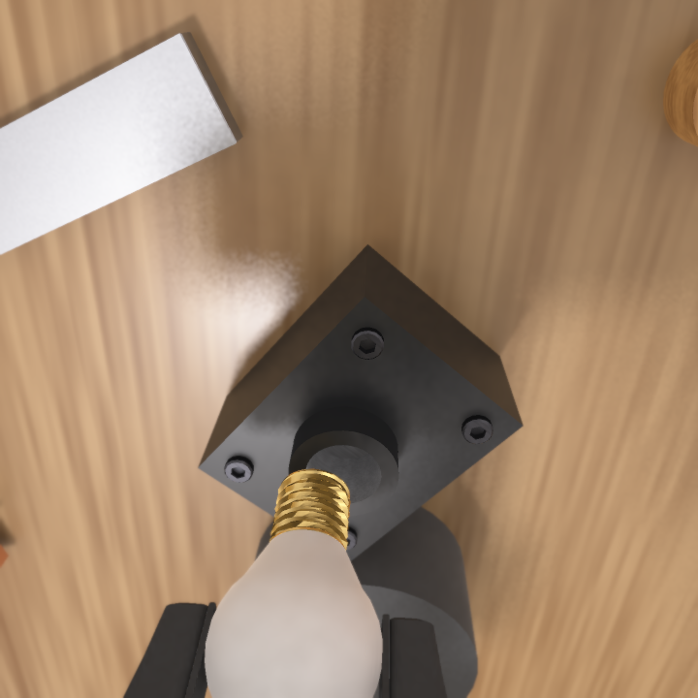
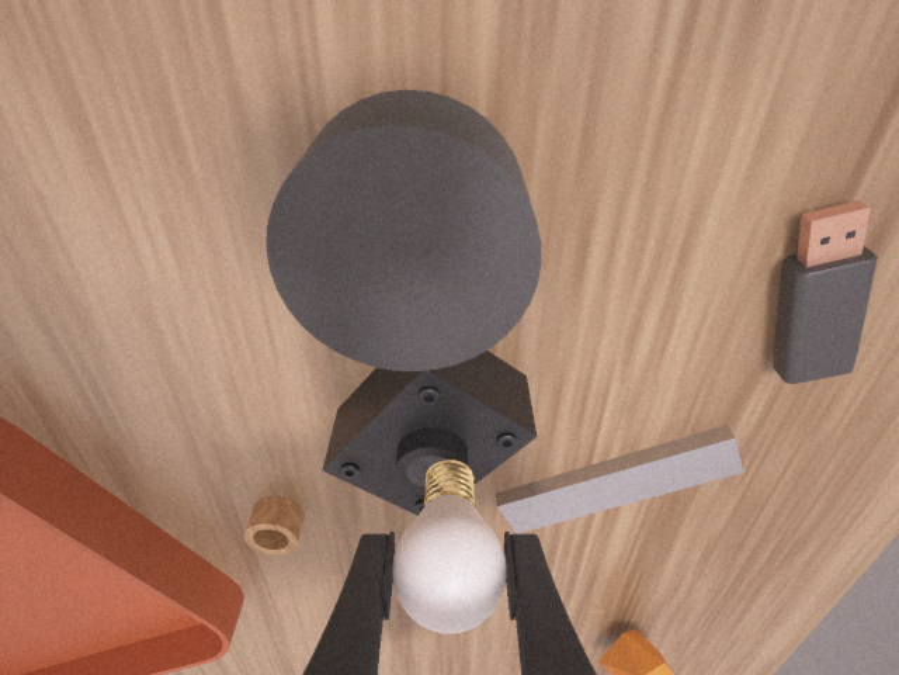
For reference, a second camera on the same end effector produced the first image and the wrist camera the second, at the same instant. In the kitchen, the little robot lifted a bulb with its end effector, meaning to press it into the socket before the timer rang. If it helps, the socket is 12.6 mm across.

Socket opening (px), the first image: [343, 475]
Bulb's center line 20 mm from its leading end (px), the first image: [300, 605]

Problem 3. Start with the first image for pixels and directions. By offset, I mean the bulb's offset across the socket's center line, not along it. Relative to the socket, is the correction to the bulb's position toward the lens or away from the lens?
Toward the lens

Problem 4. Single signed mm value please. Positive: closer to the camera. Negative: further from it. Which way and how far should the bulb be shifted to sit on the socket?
1.9
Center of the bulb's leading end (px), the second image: [449, 476]

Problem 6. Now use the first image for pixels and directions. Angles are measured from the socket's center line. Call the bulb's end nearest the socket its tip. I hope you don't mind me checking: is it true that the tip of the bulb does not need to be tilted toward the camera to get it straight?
Yes

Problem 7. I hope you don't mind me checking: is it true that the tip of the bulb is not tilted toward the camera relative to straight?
No
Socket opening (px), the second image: [431, 472]
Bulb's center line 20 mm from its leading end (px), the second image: [449, 543]
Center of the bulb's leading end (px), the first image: [315, 491]
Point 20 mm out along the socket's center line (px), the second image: [428, 545]
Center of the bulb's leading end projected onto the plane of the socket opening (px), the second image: [449, 468]
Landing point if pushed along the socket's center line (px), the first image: [316, 481]
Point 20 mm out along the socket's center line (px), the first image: [335, 572]
